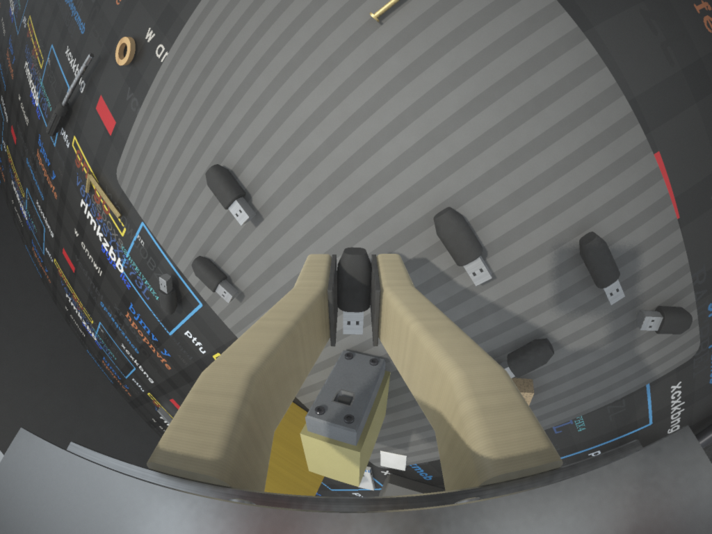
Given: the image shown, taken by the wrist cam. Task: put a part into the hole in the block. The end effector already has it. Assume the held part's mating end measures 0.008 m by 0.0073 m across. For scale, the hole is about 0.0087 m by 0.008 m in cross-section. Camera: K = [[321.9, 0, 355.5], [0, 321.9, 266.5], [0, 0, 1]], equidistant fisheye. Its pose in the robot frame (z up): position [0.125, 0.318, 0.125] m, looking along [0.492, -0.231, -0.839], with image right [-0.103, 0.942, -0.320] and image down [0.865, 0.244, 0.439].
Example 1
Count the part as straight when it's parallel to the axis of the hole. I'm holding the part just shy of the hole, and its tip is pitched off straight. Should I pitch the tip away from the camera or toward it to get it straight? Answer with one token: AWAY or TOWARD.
AWAY
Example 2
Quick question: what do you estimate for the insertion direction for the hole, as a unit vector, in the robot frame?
[0.99, 0.10, 0.00]
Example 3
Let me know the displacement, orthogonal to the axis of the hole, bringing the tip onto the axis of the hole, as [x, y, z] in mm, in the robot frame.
[0.3, -3.4, 2.8]
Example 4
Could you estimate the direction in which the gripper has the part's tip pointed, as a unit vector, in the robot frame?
[0.99, 0.10, 0.08]
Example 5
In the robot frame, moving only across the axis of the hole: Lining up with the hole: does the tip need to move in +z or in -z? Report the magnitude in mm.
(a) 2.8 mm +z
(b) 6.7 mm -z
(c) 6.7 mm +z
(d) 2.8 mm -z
a
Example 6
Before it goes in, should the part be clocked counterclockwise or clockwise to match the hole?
clockwise
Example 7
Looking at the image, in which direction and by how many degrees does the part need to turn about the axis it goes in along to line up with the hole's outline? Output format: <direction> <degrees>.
clockwise 19
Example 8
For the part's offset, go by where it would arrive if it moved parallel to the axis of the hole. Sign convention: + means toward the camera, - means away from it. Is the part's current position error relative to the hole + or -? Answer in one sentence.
The error is -.
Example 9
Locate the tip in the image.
(352, 329)
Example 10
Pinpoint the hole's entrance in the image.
(344, 397)
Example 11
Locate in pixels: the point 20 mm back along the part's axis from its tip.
(354, 286)
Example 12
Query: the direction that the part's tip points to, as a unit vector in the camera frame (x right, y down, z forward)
[-0.03, 0.92, 0.40]
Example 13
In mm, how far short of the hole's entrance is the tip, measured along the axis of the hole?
42.9 mm
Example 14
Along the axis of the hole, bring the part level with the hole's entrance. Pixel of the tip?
(352, 395)
